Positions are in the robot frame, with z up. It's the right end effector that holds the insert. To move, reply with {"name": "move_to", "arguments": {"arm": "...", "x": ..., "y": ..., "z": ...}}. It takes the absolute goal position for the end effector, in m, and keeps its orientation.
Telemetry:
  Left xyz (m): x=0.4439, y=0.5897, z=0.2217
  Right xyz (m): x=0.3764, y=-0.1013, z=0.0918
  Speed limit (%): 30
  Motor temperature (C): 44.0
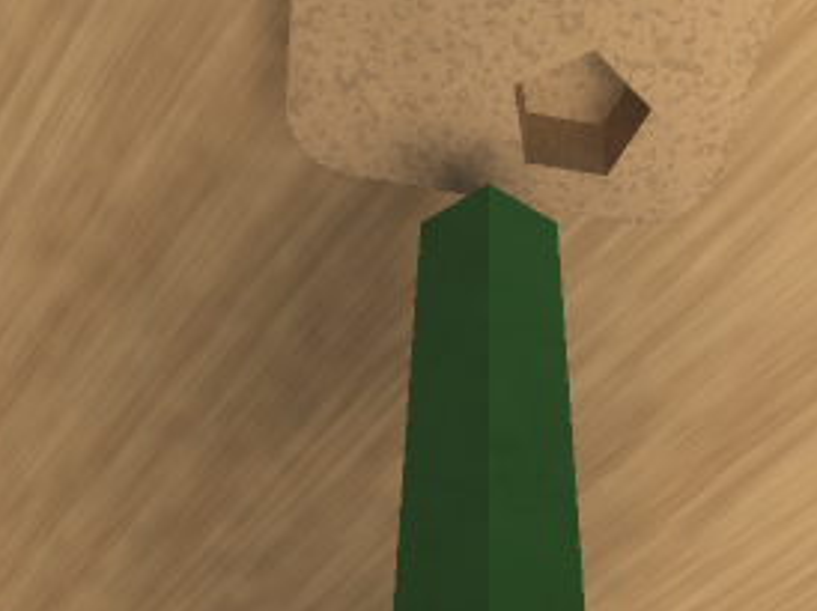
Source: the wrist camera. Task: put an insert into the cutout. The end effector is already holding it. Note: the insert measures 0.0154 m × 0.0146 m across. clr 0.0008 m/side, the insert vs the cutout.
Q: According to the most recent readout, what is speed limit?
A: 30%
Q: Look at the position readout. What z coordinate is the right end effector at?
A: 0.0918
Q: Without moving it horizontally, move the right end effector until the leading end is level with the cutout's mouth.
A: {"name": "move_to", "arguments": {"arm": "right", "x": 0.3764, "y": -0.1013, "z": 0.0747}}
